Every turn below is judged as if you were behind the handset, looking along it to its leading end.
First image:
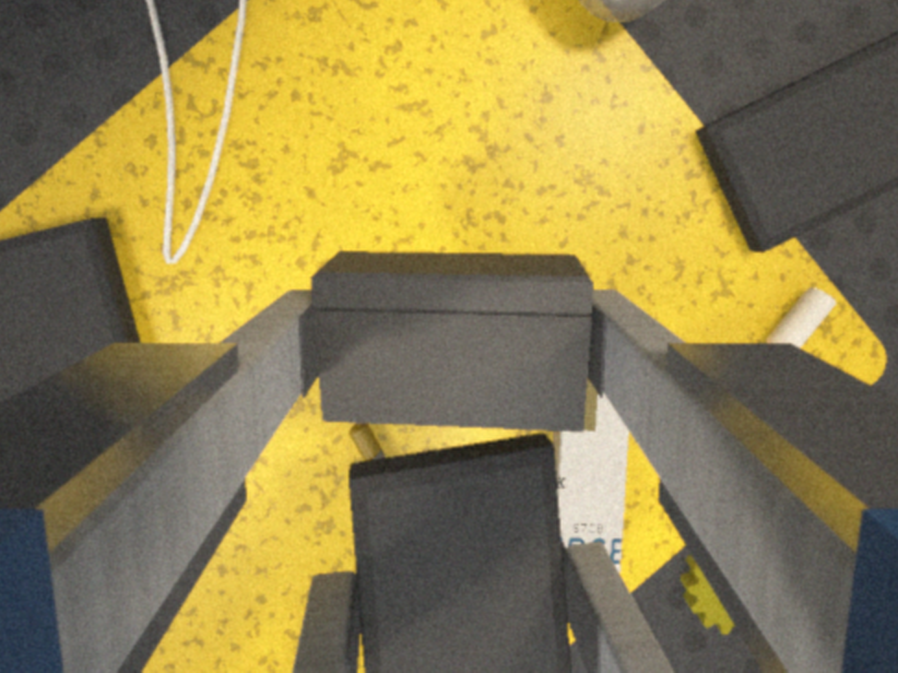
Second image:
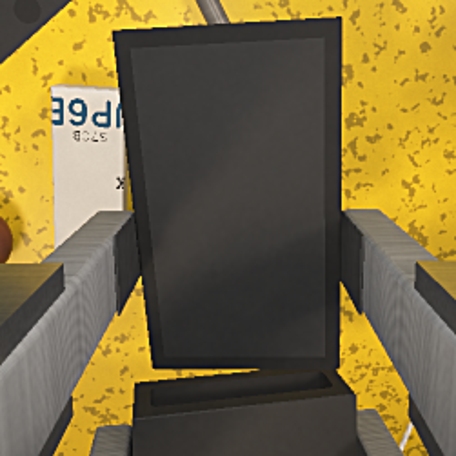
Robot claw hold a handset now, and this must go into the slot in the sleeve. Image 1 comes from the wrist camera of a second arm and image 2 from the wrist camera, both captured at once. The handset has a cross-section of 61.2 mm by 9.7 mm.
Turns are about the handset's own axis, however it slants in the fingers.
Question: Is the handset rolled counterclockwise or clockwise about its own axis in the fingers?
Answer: clockwise
